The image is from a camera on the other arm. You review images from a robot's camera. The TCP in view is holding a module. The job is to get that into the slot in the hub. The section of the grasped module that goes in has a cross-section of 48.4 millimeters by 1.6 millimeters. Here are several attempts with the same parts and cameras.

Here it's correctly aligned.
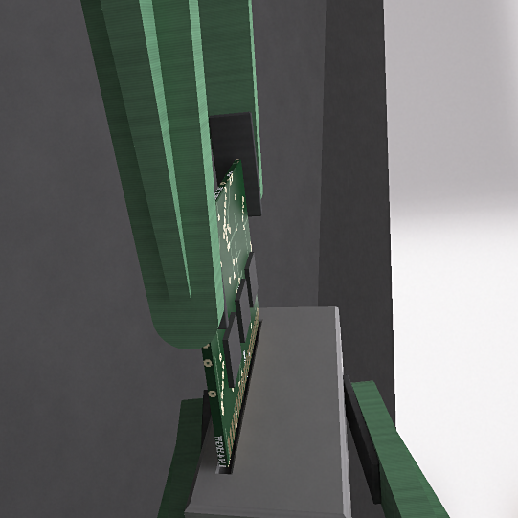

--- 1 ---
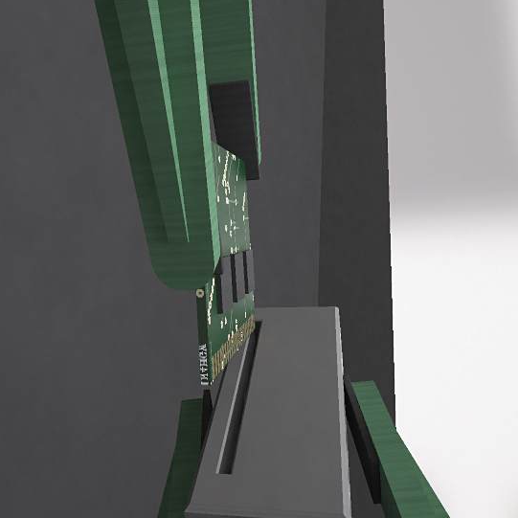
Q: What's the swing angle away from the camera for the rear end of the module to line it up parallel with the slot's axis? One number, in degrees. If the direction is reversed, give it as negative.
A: -21

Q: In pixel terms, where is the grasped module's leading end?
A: (234, 351)

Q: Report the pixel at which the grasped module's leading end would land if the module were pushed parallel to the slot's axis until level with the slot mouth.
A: (239, 388)

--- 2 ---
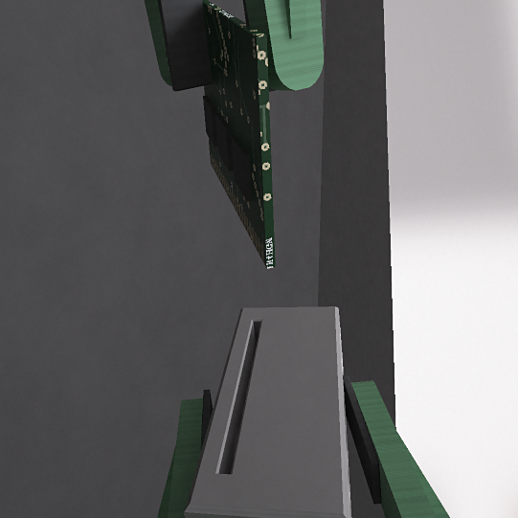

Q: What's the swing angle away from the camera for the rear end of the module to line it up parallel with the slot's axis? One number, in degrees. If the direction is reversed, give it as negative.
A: 11

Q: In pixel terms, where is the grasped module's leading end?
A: (237, 206)

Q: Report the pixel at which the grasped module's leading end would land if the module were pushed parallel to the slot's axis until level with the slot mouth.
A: (253, 343)

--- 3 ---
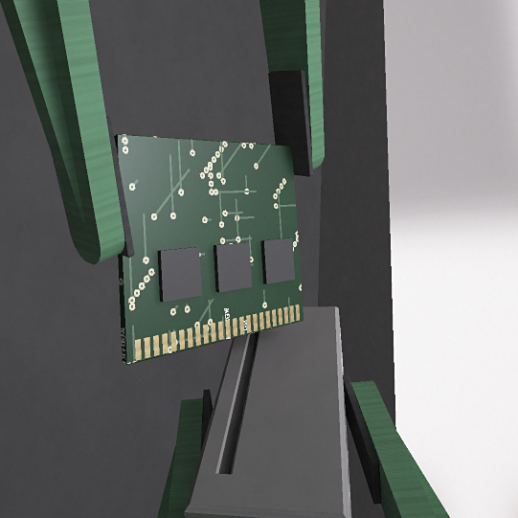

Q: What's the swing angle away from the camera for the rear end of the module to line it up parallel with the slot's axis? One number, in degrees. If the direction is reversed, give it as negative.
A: -19

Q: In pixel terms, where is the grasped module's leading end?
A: (225, 339)

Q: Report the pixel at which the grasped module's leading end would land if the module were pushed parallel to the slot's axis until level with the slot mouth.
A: (230, 381)

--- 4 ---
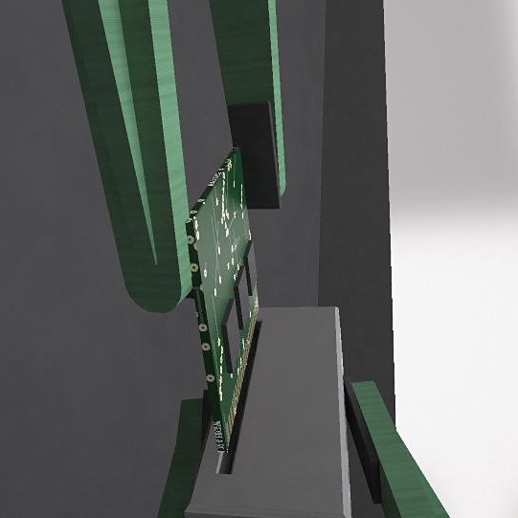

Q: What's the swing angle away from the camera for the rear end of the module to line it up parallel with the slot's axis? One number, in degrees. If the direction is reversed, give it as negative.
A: 0

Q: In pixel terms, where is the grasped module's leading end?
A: (242, 366)

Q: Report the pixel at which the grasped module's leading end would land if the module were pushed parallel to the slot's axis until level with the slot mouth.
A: (244, 380)
